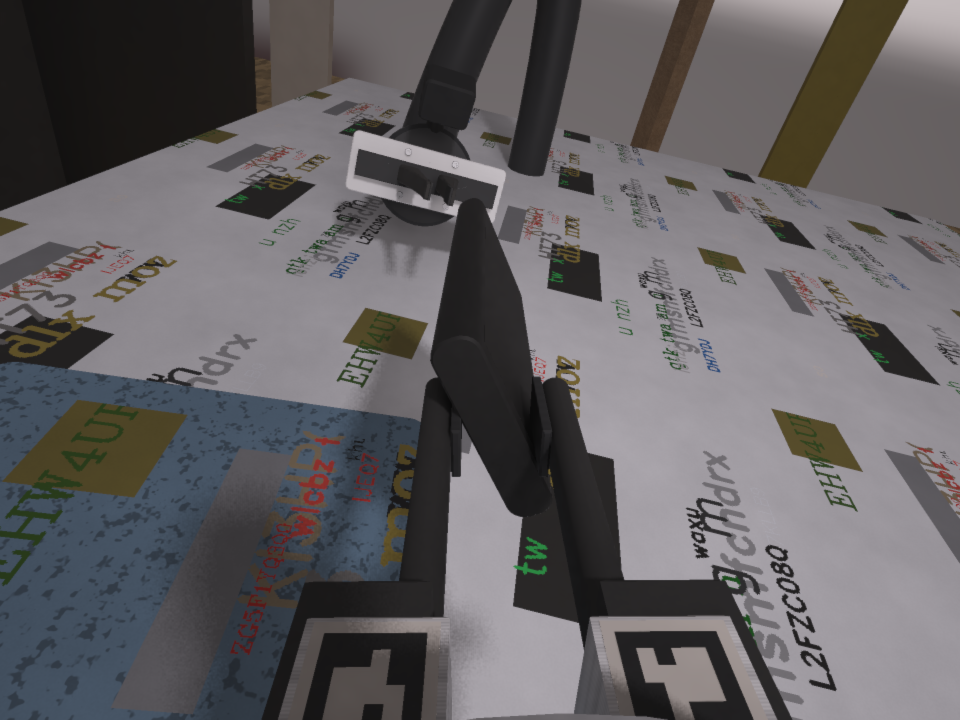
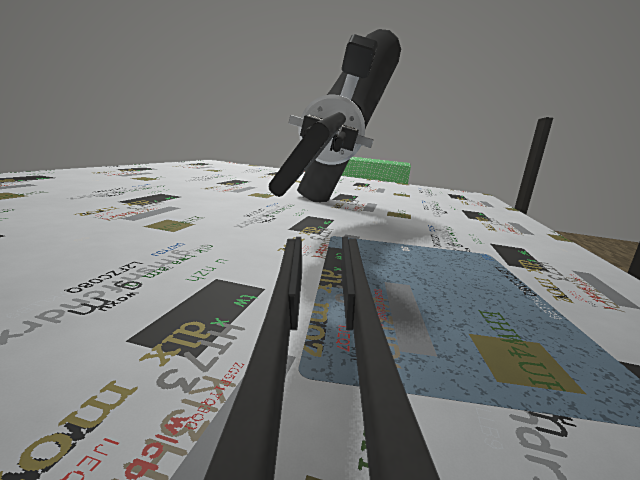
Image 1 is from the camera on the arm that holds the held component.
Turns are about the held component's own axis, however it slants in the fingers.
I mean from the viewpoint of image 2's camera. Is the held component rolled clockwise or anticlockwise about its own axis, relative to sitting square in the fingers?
Clockwise

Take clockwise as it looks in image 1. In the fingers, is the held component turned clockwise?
No

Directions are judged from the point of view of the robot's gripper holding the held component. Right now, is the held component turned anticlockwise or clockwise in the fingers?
Anticlockwise
